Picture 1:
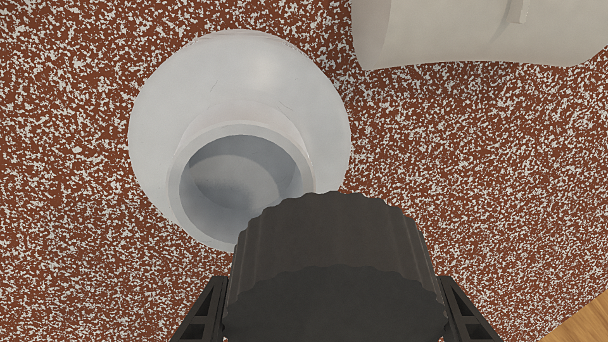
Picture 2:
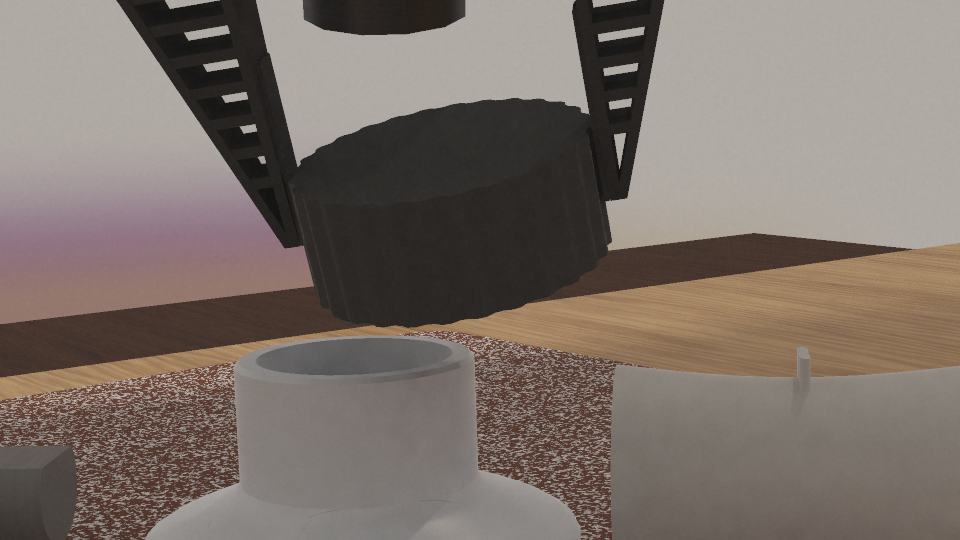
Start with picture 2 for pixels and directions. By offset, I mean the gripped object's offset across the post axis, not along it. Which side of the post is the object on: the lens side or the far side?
the lens side

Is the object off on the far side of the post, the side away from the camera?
No

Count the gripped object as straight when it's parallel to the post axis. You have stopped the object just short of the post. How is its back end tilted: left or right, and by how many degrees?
Left, 10°

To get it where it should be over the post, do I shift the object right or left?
left

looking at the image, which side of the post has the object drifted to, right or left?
right

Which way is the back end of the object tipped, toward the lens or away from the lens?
Toward the lens

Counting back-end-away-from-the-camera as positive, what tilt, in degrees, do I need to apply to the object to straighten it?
14 degrees
